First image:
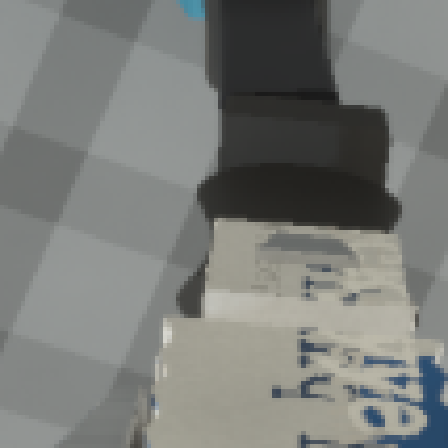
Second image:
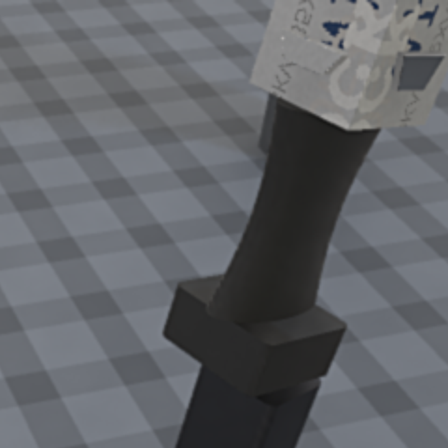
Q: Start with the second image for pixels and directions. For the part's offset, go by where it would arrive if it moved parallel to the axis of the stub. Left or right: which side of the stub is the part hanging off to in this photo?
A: left
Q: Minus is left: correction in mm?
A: 3.4 mm
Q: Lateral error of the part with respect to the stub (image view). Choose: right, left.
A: Left
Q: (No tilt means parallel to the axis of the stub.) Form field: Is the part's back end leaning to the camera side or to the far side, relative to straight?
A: The back end leans 2.5° to the far side.
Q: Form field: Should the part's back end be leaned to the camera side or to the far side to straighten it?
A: The back end should be leaned 2.5° to the camera side.
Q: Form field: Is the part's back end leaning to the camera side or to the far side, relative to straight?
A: The back end leans 2.5° to the far side.
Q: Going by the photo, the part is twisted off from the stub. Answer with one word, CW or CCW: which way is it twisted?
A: CW
